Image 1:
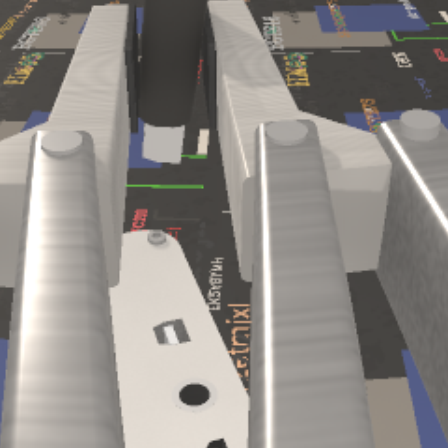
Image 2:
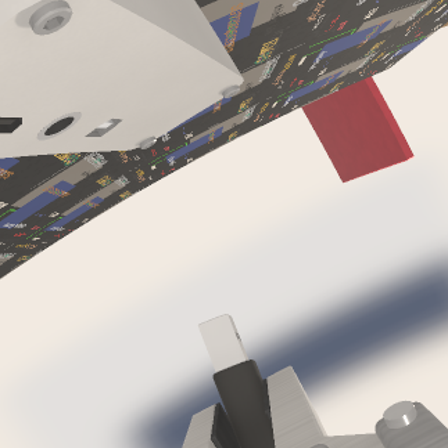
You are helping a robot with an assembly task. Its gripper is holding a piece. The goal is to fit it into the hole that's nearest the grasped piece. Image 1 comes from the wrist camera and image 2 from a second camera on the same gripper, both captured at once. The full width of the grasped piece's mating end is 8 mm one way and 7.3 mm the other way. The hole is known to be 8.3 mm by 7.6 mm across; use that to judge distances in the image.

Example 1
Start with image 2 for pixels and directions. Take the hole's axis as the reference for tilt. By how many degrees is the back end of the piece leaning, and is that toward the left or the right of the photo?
8°, toward the left.

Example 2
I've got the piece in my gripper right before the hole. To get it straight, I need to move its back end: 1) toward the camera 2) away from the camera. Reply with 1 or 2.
2

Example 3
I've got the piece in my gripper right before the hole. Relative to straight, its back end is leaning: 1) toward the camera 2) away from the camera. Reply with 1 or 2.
1

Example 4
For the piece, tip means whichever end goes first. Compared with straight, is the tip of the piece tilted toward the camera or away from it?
The tip is tilted 17° away from the camera.
